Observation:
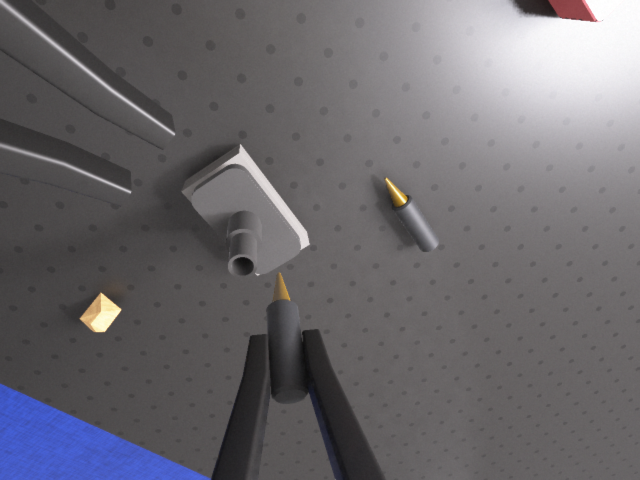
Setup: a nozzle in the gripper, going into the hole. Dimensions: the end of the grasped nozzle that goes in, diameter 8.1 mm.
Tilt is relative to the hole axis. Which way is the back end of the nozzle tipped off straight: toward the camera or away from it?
The back end is tipped away from the camera.
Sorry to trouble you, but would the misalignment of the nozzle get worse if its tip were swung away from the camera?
No
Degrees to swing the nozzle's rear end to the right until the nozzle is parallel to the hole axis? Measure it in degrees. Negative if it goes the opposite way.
-2
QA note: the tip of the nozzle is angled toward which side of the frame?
Left
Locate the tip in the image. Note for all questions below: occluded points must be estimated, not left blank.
(278, 273)
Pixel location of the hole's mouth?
(242, 266)
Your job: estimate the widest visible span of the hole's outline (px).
23 px
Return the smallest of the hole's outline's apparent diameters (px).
19 px
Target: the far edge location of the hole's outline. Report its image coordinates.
(242, 275)
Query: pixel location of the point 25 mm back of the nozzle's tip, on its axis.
(283, 324)
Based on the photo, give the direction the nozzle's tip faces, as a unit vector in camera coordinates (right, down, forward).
[-0.14, -0.70, 0.70]
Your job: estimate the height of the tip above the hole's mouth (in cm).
0.61 cm
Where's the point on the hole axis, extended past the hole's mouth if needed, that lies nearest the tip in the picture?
(242, 274)
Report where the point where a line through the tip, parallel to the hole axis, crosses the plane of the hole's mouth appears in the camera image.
(278, 265)
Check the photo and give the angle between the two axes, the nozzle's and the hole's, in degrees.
14°
